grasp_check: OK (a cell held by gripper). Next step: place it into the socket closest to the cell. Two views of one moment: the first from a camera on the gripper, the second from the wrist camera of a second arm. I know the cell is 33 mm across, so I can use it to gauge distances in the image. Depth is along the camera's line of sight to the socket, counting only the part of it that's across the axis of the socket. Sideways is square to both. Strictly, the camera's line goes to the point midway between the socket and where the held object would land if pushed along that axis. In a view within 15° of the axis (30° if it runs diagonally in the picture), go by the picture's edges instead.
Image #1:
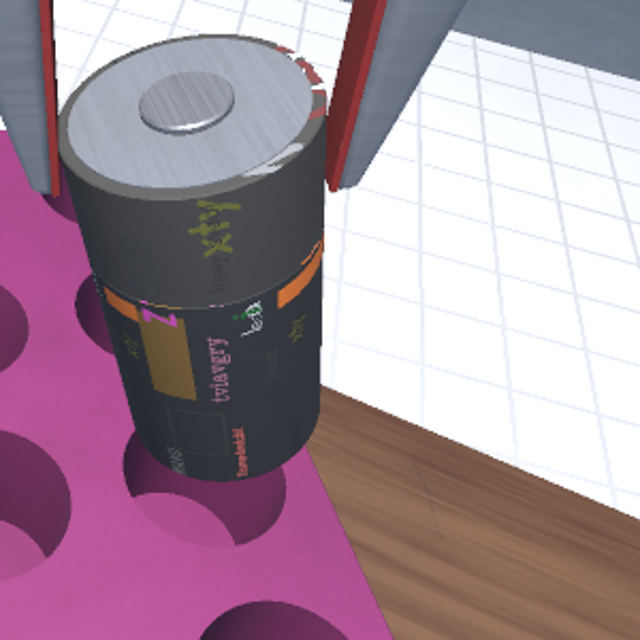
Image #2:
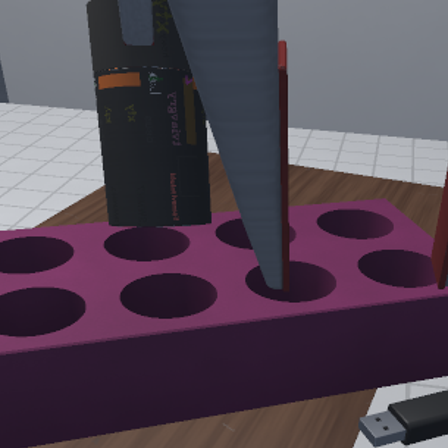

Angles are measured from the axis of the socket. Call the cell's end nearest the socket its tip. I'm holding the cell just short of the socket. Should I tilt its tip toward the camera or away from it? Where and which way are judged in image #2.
Away from the camera.
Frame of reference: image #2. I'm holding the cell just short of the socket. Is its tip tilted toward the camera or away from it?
Toward the camera.
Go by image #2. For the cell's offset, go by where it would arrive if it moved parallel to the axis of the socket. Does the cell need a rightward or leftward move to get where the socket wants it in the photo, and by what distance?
Rightward, 0.8 mm
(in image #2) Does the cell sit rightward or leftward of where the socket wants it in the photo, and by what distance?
Leftward, 0.8 mm
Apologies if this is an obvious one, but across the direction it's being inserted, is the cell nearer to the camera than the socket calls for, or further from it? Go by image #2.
further
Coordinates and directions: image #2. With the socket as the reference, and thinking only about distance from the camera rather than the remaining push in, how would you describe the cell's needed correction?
Closer to the camera
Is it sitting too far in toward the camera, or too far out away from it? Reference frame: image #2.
Too far out away from it
